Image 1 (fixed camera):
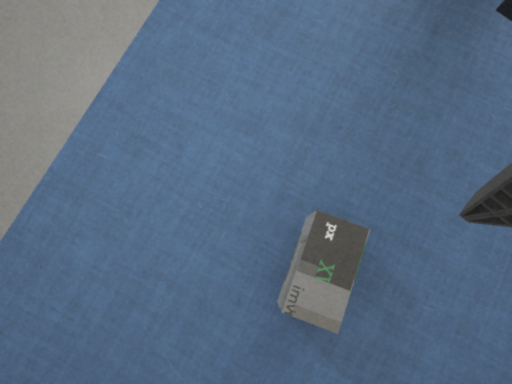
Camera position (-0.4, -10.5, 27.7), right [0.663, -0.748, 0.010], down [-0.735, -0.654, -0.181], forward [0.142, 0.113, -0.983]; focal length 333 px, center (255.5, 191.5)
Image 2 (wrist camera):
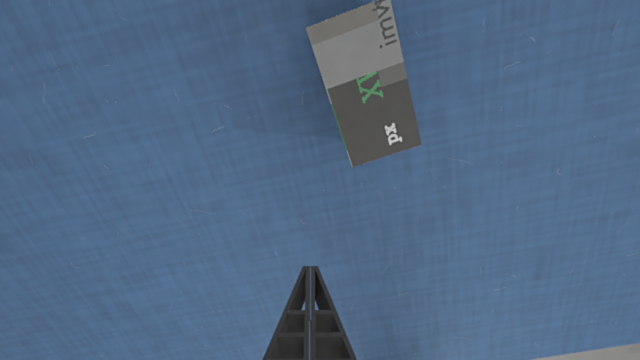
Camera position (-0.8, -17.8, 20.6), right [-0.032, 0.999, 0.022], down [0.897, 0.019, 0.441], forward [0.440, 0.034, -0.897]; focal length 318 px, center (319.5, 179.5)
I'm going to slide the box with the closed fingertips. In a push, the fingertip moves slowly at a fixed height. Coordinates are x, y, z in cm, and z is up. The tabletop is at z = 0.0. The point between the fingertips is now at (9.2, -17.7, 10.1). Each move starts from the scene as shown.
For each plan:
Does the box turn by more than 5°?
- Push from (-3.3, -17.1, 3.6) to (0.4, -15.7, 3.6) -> No.
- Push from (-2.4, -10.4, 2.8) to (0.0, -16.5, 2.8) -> Yes.
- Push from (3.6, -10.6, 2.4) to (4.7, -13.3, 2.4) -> Yes.
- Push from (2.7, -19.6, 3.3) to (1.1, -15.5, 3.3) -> Yes.
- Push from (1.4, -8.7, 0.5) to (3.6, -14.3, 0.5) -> Yes.
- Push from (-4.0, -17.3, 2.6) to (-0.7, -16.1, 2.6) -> No.
